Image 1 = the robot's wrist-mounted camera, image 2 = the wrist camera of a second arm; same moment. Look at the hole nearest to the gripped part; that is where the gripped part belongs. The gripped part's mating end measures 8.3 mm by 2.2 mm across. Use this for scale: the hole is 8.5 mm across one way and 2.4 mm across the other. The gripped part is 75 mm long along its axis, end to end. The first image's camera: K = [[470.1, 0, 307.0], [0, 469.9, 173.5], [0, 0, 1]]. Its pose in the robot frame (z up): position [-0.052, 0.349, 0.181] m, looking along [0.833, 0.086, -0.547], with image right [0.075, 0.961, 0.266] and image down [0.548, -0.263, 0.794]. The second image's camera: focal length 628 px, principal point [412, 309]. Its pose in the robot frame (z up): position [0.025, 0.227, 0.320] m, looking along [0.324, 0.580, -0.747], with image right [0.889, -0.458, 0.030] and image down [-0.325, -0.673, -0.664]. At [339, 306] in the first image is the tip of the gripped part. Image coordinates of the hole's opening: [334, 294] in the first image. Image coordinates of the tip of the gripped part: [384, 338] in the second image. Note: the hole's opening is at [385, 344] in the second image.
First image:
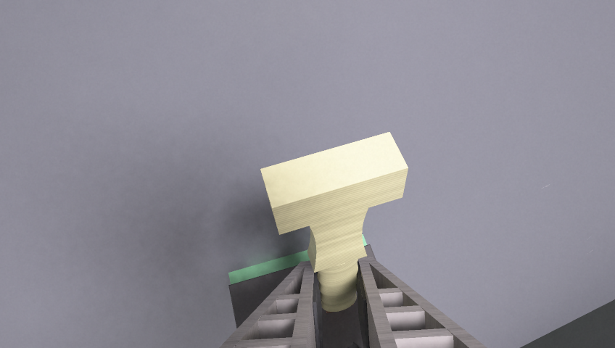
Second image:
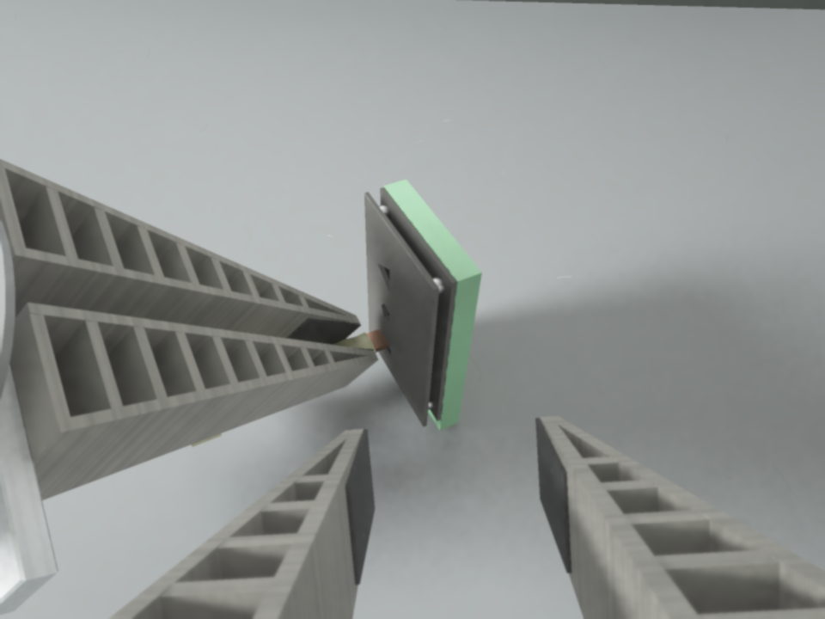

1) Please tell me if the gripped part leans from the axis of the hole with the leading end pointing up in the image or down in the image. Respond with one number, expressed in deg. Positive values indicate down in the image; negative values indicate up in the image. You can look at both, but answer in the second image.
0.4
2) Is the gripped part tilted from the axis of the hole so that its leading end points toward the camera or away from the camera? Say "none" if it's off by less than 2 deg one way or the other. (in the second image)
none
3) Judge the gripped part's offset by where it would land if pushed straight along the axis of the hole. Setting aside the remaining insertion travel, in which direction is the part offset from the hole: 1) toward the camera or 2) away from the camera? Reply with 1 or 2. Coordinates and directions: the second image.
1
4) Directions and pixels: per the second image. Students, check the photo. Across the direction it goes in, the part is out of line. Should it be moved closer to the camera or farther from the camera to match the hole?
Farther
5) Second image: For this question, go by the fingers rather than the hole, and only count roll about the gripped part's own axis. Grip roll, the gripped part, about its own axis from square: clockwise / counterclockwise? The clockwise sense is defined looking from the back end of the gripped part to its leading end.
Counterclockwise
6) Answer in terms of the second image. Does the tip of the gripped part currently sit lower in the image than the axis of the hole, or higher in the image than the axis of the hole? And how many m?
0.0026 m higher
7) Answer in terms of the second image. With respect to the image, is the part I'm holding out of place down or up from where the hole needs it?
up
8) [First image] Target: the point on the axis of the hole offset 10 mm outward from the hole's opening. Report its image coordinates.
[333, 283]
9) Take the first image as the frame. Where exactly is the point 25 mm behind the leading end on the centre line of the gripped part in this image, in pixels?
[337, 276]
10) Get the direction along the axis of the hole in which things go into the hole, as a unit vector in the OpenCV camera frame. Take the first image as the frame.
[0.08, 0.55, 0.83]
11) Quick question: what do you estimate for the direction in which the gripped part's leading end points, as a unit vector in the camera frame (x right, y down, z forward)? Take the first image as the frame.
[0.07, 0.55, 0.83]
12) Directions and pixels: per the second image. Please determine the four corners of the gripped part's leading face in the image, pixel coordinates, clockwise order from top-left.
[379, 329], [388, 343], [388, 346], [380, 333]
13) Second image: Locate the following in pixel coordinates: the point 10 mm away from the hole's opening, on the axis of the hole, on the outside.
[361, 354]
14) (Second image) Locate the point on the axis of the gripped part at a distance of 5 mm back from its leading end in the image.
[371, 342]
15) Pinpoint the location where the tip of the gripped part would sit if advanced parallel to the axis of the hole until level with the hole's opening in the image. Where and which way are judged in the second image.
[385, 337]
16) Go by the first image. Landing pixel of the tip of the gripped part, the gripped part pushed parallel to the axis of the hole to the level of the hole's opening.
[339, 307]
